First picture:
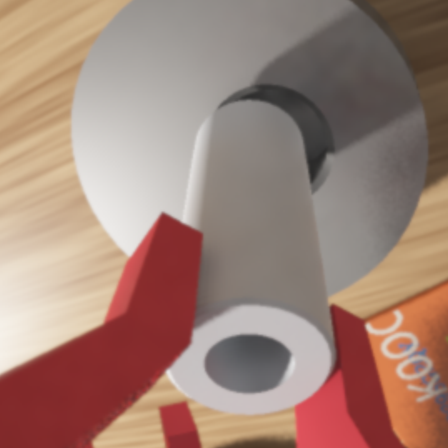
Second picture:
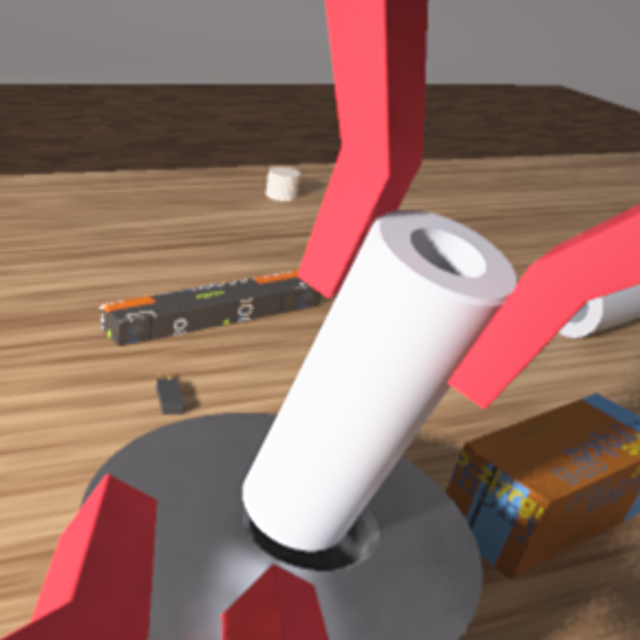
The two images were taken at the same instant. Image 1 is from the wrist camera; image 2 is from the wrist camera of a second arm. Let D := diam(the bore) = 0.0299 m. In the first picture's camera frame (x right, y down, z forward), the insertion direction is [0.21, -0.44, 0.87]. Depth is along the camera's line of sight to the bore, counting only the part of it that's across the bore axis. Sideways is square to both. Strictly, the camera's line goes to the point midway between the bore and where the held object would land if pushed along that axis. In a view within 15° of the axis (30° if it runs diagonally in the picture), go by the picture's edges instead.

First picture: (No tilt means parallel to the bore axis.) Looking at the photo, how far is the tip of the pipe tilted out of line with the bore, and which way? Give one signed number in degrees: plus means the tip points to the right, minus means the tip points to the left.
-15°
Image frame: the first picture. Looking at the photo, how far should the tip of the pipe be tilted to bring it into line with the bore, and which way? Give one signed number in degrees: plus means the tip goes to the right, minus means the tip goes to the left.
15°
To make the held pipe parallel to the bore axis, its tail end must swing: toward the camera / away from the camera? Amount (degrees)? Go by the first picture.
Toward, 2°
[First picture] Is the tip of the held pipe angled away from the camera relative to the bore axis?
No
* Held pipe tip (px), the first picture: [249, 149]
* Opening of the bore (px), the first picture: [269, 148]
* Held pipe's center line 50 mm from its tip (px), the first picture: [249, 277]
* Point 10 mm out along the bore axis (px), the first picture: [261, 160]
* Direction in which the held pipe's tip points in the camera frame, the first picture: [0.00, -0.59, 0.81]
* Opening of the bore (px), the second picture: [310, 521]
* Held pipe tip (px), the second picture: [296, 503]
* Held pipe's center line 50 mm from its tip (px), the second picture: [390, 347]
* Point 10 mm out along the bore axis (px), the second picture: [317, 491]
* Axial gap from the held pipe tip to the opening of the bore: 4.7 mm
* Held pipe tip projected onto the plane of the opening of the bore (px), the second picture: [293, 518]
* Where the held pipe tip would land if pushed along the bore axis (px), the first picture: [253, 144]
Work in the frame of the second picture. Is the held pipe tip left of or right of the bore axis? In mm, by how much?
Left, 4.3 mm
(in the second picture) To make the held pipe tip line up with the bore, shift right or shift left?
Right
